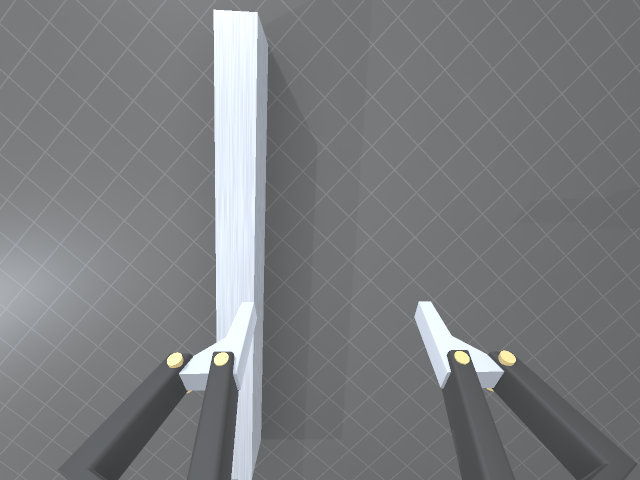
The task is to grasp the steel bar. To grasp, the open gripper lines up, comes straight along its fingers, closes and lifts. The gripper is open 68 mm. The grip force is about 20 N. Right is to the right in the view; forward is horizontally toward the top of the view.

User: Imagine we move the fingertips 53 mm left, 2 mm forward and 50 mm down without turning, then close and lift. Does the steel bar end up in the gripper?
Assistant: Yes
